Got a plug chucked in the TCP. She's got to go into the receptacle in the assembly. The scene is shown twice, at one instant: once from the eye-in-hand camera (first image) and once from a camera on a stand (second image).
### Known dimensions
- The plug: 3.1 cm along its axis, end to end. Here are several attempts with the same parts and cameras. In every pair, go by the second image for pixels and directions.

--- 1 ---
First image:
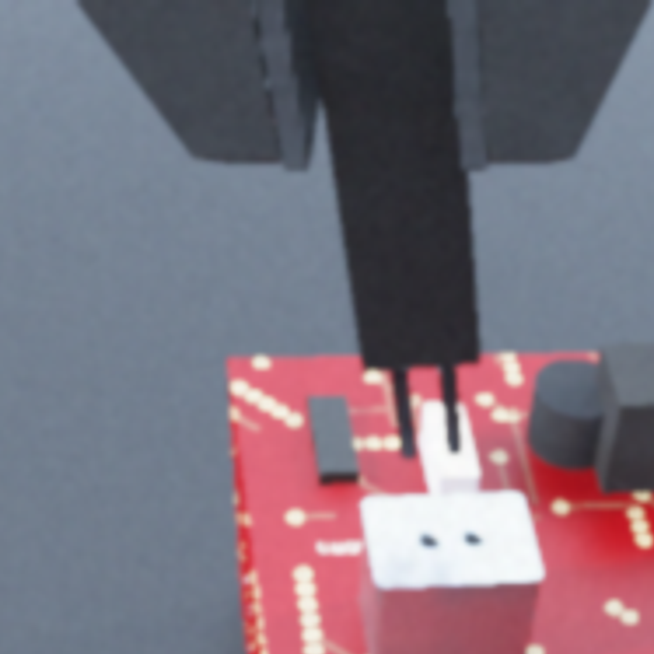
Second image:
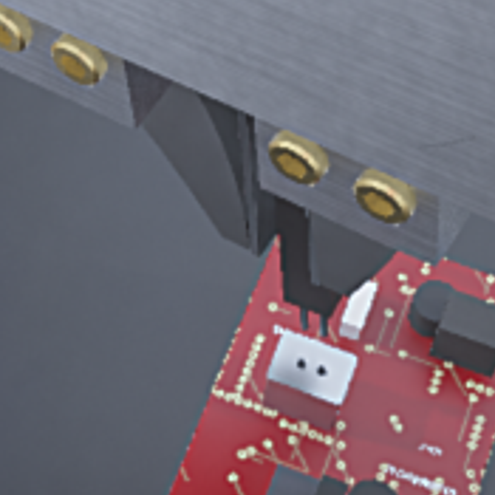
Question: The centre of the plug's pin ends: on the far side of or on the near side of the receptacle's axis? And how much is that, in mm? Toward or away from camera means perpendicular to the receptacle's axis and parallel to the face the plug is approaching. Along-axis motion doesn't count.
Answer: Far side, 3 mm

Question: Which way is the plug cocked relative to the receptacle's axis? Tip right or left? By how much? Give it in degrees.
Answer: Right, 8°

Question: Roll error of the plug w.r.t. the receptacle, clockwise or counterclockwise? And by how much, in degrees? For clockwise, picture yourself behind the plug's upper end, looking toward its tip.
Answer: Clockwise, 6°

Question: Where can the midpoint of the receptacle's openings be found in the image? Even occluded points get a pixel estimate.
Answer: [312, 367]

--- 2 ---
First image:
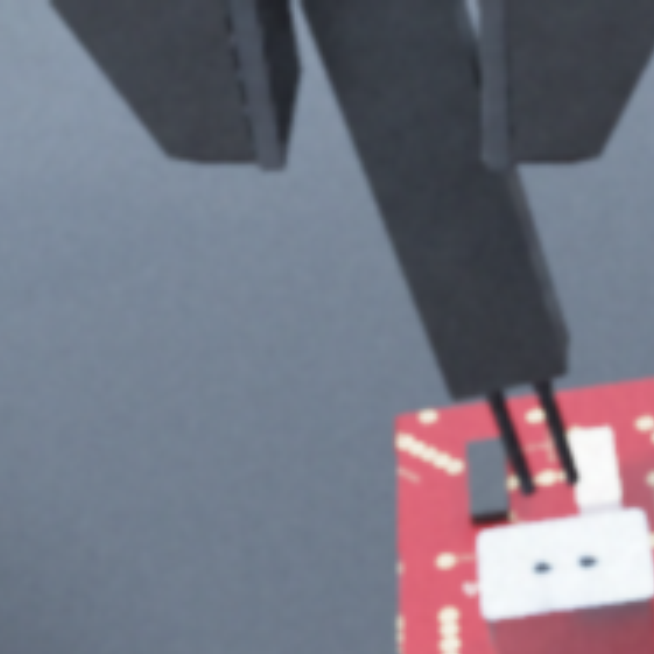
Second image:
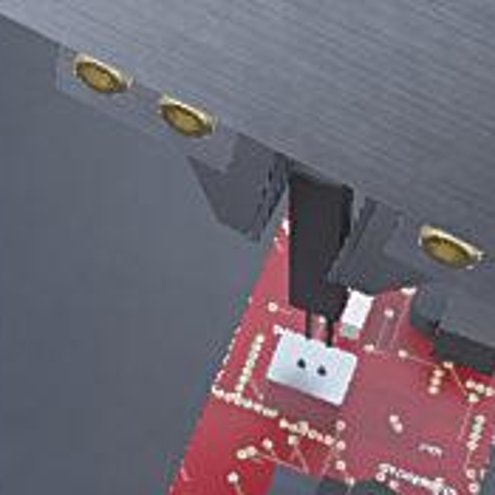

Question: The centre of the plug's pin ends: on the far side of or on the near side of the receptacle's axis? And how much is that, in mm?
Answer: Far side, 1 mm

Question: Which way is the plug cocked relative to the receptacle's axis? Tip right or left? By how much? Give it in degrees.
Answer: Right, 8°

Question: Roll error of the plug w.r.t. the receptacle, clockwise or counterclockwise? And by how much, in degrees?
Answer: Clockwise, 5°

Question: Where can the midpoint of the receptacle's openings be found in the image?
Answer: [312, 367]
